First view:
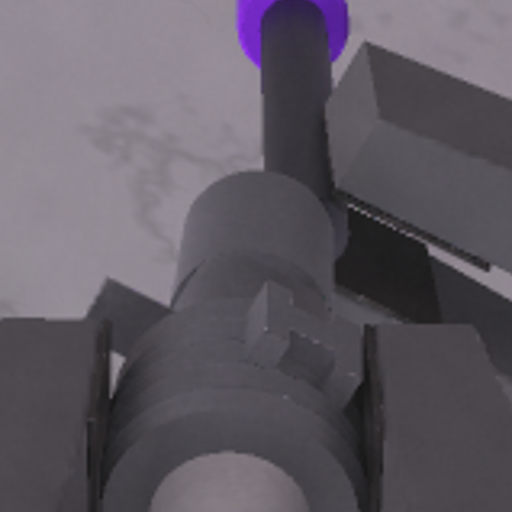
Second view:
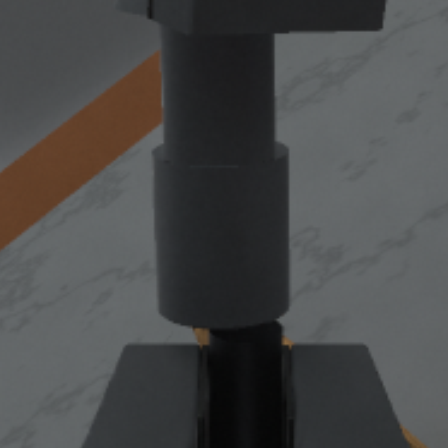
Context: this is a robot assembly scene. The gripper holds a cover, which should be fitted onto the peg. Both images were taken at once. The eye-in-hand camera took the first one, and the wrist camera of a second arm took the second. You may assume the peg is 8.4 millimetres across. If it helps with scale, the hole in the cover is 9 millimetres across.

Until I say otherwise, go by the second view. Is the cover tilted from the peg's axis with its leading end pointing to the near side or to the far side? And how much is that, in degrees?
3° to the near side
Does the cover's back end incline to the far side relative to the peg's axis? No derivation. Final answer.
yes
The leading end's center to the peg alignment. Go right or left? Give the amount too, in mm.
2.5 mm right
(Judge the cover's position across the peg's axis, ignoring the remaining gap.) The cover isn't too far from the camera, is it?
Yes, it is.
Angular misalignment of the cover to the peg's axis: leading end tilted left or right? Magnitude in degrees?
1° right
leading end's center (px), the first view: [258, 238]
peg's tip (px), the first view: [307, 234]
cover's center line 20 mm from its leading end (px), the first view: [248, 332]
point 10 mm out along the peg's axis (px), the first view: [310, 279]
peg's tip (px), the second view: [245, 328]
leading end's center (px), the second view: [223, 308]
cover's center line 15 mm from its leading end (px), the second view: [220, 181]
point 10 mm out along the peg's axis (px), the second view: [245, 244]
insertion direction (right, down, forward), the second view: [0.00, 0.92, 0.38]
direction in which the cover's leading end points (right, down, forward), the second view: [0.02, 0.94, 0.34]
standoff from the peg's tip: 0.7 mm
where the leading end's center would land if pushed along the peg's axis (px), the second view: [223, 314]
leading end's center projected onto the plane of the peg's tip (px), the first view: [258, 235]
